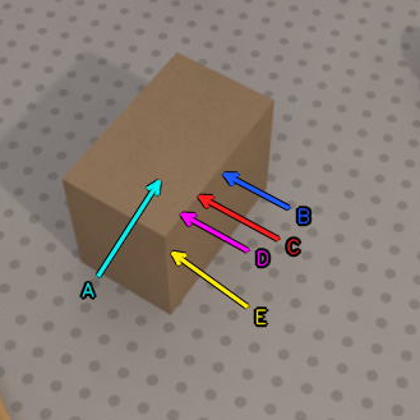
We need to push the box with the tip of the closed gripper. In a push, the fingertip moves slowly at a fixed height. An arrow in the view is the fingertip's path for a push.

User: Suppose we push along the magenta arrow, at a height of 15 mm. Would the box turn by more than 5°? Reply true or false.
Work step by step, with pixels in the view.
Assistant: The push goes from [246, 250] to [182, 214].
In the view, it goes mostly left.
The center of mass is at [173, 184]. Projected to the push's height, it's at [175, 210].
The push's line passes through the center of mass.
Pushing left, through the center of mass, slides it with almost no turn.
Answer: false
